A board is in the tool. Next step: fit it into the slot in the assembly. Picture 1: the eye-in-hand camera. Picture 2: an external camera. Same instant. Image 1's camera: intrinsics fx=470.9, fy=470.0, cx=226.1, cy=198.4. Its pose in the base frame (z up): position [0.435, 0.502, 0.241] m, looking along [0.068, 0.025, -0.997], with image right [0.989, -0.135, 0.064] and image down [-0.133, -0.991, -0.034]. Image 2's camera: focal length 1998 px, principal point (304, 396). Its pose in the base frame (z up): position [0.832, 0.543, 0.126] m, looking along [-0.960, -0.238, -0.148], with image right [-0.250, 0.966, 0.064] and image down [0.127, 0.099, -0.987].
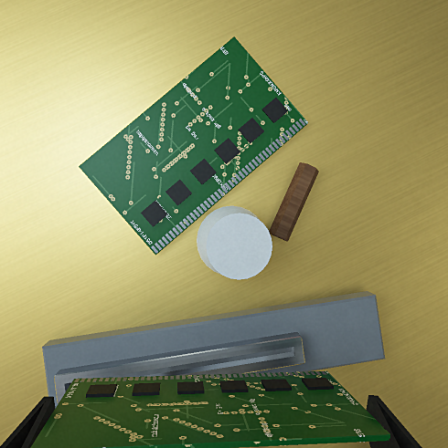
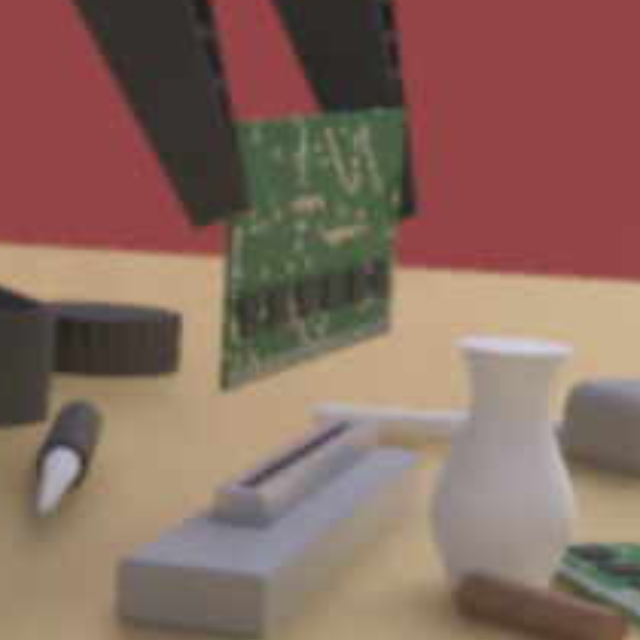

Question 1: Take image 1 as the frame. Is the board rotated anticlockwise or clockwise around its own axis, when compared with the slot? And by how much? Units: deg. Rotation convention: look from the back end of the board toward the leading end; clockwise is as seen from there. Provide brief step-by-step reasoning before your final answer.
Across its leading end, its midline runs from (80, 380) to (321, 373)
Matched to the slot, that would run from (81, 398) to (320, 356)
So it's rolled about 8° clockwise
Answer: Clockwise, 8°
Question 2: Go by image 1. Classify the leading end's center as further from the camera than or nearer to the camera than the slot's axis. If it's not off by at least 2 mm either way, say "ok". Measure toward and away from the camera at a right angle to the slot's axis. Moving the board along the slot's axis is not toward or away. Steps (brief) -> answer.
Image 1: leading end at (204, 376), slot at (181, 369)
Image 2: leading end at (313, 359), slot at (303, 451)
Let g be the gap along the axis, d the offset away from image 1's camera, and s the offset to the right in image 1
s ≈ 8.5 mm
In image 1 it looks 1.8 mm out along the axis: 0.31 g + 0.95 d - 0.07 s = 1.8
In image 2 it looks 19.2 mm out along the axis: 0.98 g + 0.07 d - 0.16 s = 19.2
Solving: g = 21.3 mm, d = -4.4 mm
Answer: Nearer
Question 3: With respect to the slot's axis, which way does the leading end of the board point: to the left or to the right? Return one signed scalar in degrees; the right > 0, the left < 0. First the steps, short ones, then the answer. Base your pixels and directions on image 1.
Leading end at (204, 376)
50 mm back along its center line: (216, 444)
If it were straight, that would be at (207, 446)
The difference has a component of 8.9 px to the right
At about 4.04 px/mm, that's 8.9 / 4.04 = 2.2 mm
Its back end leans asin(2.2 / 50) = 3° that way, so its leading end points to the left
Answer: -3
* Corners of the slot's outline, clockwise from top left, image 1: (64, 383), (293, 346), (294, 356), (66, 393)
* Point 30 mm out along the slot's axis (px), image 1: (178, 399)
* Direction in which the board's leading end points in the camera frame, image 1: [-0.11, 0.04, 0.99]
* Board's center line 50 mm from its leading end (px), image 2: (326, 119)
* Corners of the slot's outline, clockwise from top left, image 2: (236, 486), (343, 420), (358, 422), (254, 488)
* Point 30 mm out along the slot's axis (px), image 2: (312, 313)
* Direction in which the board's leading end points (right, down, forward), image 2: [-0.05, 0.98, 0.19]
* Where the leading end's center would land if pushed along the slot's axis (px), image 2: (306, 459)
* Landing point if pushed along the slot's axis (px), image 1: (203, 358)
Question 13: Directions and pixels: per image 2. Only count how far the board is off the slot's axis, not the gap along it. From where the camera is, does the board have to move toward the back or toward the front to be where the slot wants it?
back
